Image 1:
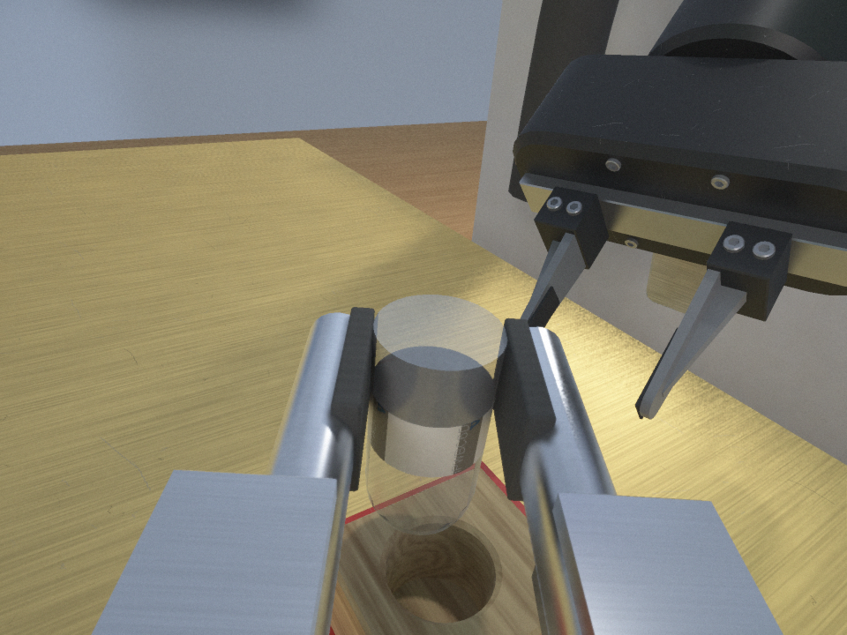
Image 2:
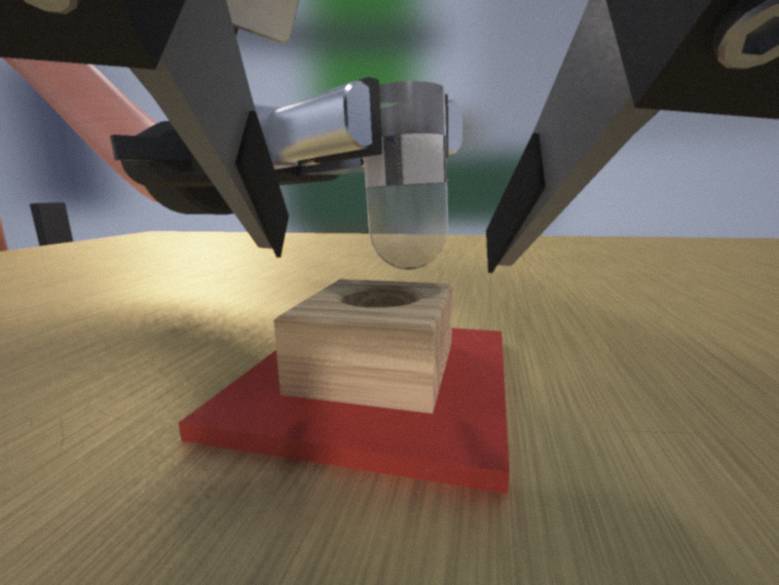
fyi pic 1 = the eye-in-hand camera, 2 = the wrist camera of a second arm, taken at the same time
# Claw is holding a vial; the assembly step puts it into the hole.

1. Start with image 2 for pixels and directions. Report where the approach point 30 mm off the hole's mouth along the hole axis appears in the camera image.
[378, 214]
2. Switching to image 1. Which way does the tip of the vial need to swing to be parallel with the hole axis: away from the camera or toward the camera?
Toward
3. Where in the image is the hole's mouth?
[441, 565]
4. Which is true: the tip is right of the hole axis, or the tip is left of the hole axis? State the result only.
Left
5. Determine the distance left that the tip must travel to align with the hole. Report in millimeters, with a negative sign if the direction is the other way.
-8.5
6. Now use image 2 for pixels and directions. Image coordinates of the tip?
[410, 268]
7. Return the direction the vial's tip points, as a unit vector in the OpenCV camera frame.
[0.06, 0.97, 0.23]
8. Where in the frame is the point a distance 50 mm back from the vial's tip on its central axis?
[403, 123]
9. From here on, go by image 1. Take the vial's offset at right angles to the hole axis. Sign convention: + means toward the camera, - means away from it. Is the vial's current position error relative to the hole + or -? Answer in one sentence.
The error is -.
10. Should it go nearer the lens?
Yes
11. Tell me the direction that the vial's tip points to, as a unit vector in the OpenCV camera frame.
[-0.10, 0.84, 0.54]
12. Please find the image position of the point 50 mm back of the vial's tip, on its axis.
[435, 364]
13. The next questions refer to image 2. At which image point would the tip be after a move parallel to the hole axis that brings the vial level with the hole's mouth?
[410, 295]
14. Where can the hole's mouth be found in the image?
[380, 295]
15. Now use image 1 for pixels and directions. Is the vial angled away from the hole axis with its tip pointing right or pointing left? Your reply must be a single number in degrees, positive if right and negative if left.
-1
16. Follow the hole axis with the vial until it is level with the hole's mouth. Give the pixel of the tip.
[413, 536]
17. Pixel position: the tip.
[416, 511]
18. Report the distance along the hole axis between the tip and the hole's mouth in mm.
10.4 mm
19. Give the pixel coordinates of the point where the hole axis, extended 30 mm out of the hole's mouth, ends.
[452, 485]
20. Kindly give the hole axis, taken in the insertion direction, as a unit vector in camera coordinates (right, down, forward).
[-0.08, 0.86, 0.50]
